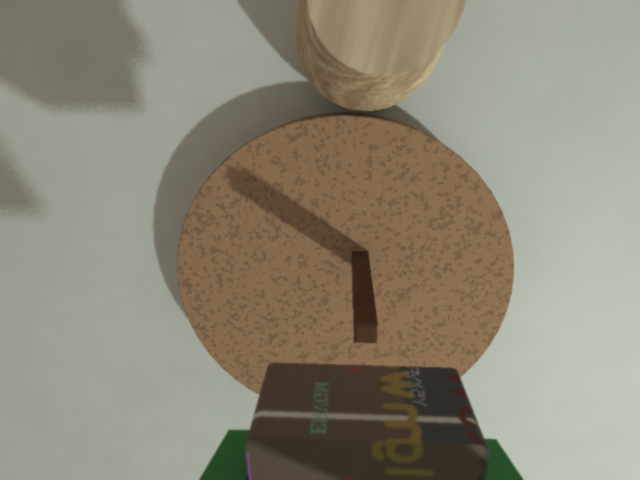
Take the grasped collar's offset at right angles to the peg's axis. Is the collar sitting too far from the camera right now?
No

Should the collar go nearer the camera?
No

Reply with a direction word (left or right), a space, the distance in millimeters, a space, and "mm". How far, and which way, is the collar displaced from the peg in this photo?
left 3.4 mm

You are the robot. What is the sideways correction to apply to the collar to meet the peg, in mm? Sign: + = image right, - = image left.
+3.4 mm
